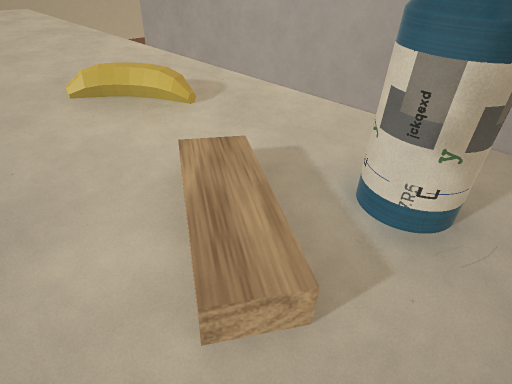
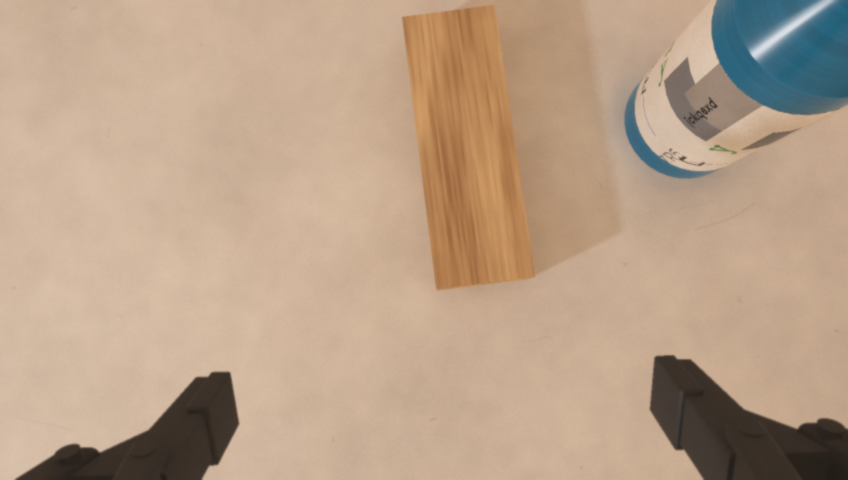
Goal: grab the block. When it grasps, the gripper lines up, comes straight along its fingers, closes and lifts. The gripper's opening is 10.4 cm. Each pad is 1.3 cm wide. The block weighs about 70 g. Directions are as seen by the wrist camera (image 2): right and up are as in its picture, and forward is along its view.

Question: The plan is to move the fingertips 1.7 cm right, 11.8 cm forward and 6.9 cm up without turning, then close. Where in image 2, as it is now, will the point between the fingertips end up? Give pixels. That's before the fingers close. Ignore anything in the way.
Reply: [471, 172]

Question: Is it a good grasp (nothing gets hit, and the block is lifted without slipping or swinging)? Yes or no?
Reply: Yes

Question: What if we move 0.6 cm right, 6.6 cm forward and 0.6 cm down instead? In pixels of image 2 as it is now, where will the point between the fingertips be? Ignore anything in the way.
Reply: [451, 359]

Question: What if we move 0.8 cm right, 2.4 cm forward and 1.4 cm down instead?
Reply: [467, 416]

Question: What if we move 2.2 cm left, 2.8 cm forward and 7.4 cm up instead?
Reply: [366, 120]

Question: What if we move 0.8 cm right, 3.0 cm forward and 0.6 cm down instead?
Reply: [465, 383]

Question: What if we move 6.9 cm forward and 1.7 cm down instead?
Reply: [435, 386]

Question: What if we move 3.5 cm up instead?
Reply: [441, 252]

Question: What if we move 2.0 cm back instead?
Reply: [444, 415]

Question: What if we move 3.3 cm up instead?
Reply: [441, 257]
